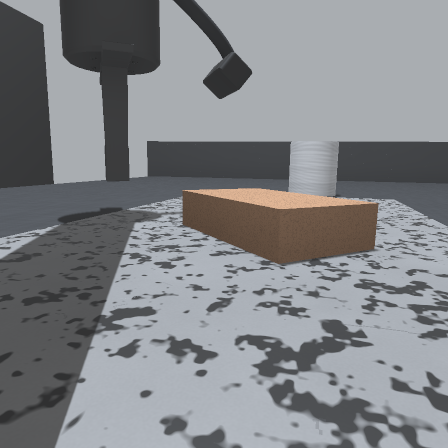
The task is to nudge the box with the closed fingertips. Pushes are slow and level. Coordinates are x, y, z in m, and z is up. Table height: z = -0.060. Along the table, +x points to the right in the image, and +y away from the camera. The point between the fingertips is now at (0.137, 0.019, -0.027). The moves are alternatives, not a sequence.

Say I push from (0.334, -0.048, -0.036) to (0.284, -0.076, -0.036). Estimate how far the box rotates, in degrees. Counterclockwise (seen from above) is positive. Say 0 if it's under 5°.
-17

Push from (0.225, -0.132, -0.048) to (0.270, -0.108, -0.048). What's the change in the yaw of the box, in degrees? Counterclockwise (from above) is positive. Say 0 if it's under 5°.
18

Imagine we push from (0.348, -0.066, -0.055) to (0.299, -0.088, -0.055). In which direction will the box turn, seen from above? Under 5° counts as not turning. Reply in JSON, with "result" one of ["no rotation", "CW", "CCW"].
{"result": "CW"}

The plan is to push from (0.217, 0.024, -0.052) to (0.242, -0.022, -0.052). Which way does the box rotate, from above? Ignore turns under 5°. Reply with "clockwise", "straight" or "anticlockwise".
straight

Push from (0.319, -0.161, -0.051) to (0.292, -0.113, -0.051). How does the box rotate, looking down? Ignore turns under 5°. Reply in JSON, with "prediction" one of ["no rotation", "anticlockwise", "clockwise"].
{"prediction": "no rotation"}

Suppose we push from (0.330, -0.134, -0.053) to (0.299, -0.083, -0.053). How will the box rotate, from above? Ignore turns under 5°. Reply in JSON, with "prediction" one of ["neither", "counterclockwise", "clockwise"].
{"prediction": "counterclockwise"}

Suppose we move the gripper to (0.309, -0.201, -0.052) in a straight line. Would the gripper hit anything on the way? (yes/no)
yes

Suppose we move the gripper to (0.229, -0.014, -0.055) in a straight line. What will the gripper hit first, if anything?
The box

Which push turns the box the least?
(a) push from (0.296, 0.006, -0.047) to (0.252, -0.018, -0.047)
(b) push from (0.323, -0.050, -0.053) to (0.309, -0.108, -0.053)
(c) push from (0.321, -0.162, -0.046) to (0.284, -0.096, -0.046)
(c)

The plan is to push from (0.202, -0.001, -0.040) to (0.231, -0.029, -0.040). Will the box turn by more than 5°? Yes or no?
No

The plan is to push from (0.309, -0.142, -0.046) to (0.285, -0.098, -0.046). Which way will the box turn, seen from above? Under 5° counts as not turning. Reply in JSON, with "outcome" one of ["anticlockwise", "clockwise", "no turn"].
{"outcome": "no turn"}

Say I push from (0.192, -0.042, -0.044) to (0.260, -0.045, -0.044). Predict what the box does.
It slides, and turns clockwise by about 30° (seen from above).

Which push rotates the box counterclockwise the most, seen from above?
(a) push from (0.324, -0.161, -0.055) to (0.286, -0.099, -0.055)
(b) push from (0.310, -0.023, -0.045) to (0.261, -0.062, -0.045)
(b)
